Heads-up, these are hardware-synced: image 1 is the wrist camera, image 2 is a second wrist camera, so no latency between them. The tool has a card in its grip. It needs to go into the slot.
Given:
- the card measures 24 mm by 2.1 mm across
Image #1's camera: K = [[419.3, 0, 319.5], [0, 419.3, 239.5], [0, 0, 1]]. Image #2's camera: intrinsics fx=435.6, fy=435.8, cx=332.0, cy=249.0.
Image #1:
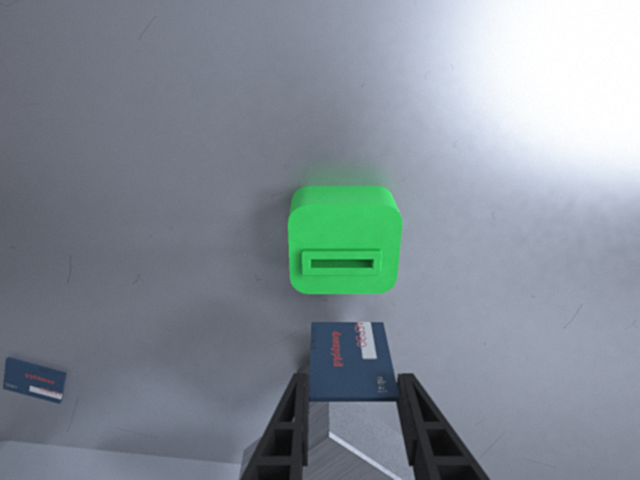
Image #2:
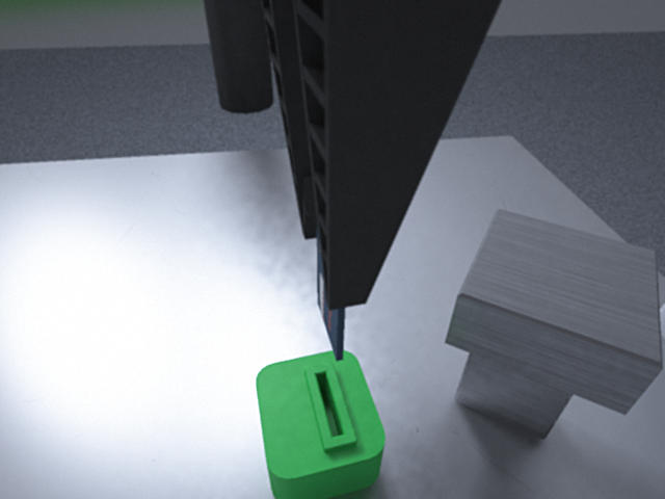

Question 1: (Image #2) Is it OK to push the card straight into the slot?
Yes. It's lined up and straight, so slide it straight in.
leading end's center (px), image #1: (347, 324)
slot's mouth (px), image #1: (341, 264)
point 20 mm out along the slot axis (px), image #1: (343, 290)
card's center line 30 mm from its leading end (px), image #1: (353, 394)
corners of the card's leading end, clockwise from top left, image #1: (311, 321), (383, 321), (382, 326), (311, 326)
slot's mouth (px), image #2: (329, 402)
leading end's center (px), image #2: (329, 329)
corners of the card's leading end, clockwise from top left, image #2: (317, 303), (323, 302), (343, 360), (336, 361)
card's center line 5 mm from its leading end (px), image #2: (329, 319)
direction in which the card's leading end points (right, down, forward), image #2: [-0.01, 0.78, 0.63]
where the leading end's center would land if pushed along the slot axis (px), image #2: (328, 402)
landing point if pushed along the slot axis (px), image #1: (341, 264)
